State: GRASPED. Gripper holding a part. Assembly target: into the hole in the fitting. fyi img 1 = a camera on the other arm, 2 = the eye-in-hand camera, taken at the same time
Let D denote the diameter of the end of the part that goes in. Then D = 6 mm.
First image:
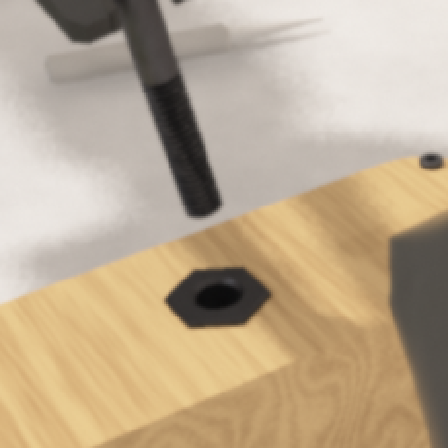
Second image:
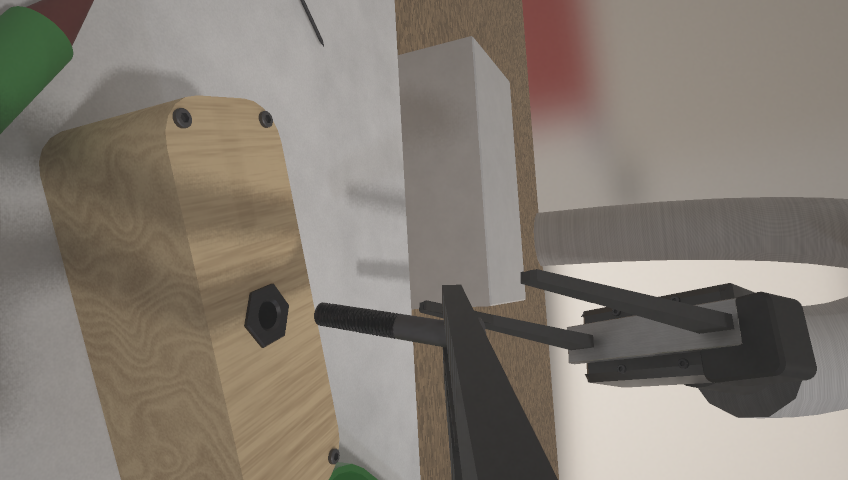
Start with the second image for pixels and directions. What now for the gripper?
Swing the part's back end 9° up in the image, pivoting on its tip. Then slide it straight in.
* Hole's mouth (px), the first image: [217, 293]
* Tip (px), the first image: [204, 208]
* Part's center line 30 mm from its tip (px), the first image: [142, 23]
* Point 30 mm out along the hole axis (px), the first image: [194, 122]
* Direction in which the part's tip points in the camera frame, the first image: [0.20, 0.73, 0.65]
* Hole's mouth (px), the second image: [270, 314]
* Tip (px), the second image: [320, 313]
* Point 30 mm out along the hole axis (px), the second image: [369, 310]
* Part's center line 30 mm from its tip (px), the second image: [428, 331]
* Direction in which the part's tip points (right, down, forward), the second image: [-0.89, -0.07, 0.45]
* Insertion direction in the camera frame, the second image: [-0.91, 0.09, 0.41]
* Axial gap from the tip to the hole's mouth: 15.9 mm
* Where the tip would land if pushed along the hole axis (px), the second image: [270, 315]
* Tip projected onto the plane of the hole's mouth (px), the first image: [215, 294]
